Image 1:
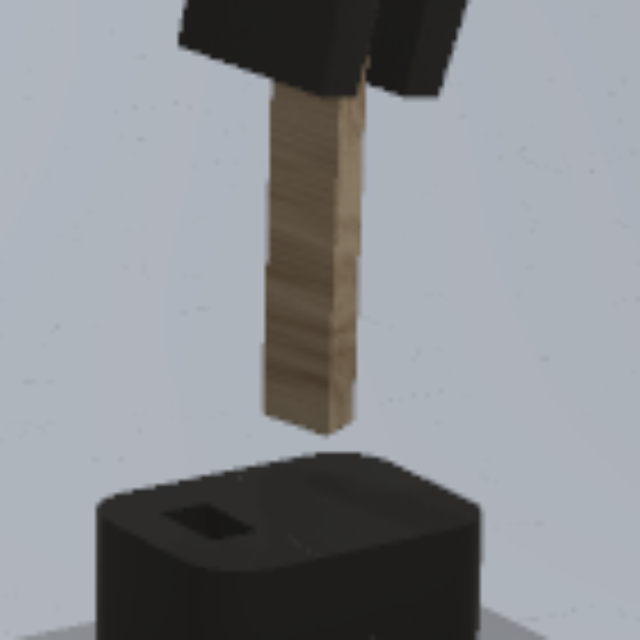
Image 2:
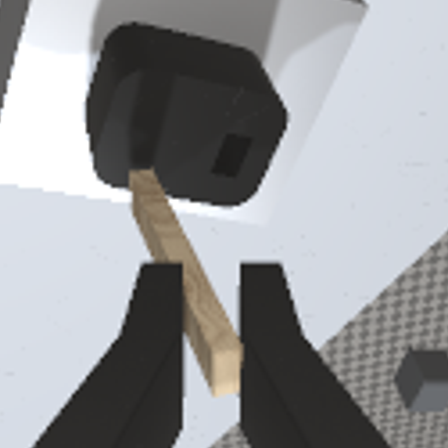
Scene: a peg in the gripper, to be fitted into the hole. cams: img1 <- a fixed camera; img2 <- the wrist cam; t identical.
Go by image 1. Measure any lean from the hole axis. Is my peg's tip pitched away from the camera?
Yes.
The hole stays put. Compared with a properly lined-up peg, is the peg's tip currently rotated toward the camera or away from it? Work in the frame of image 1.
The tip is rotated 7° away from the camera.
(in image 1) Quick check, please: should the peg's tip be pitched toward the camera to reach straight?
Yes
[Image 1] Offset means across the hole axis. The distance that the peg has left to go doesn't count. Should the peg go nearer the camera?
Yes
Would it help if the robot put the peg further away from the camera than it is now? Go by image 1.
No
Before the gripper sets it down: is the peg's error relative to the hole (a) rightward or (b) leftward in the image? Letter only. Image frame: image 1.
a
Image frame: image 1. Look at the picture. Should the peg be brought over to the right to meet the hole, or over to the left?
left
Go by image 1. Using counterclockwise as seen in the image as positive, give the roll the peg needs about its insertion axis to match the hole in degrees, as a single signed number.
-19
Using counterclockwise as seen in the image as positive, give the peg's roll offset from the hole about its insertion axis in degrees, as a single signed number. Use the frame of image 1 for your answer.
19
